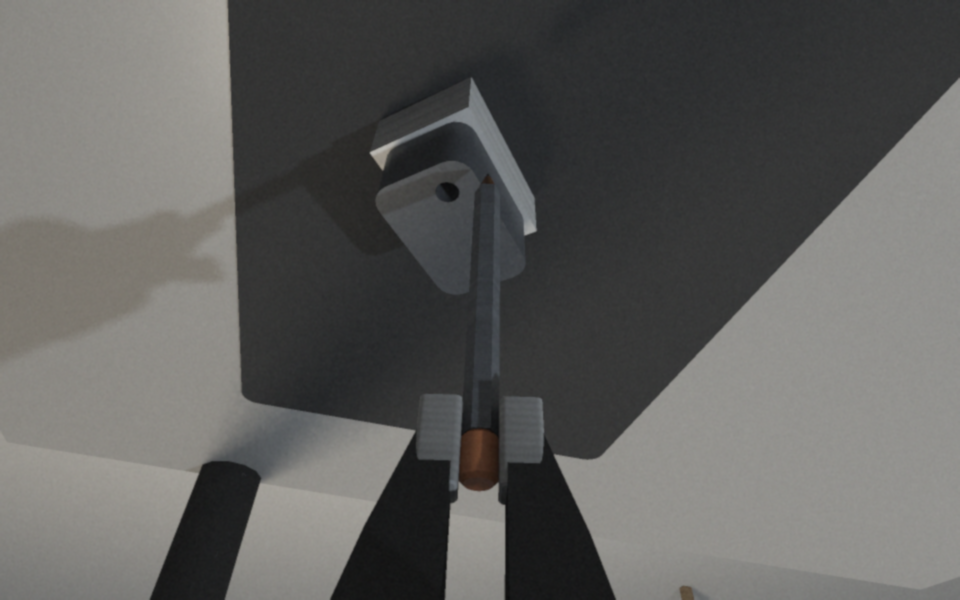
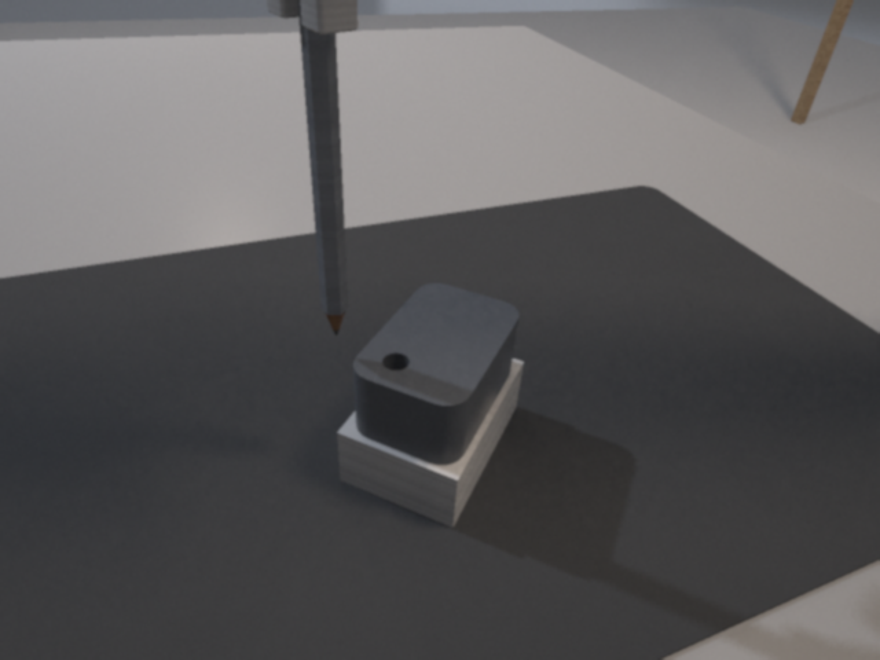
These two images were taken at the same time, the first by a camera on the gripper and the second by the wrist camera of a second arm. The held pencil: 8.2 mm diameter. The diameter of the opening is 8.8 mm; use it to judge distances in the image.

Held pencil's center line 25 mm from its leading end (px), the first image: (486, 221)

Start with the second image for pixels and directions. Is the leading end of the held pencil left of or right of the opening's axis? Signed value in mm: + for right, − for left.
-18.6

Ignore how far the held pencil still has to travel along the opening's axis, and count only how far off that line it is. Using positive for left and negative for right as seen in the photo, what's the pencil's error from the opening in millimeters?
+18.6 mm
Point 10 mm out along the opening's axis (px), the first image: (445, 209)

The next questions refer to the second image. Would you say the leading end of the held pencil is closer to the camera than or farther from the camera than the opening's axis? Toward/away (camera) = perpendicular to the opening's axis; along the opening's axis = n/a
Farther

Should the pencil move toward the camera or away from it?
toward
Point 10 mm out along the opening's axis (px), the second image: (396, 337)
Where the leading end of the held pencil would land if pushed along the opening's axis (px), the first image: (488, 162)
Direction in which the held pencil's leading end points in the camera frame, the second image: [-0.05, 0.80, 0.60]
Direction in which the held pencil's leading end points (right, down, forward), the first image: [0.03, -0.73, 0.69]
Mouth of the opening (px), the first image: (447, 192)
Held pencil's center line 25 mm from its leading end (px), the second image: (332, 267)
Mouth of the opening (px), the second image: (395, 361)
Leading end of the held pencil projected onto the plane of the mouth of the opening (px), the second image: (337, 352)
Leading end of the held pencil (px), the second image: (336, 334)
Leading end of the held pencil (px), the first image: (488, 174)
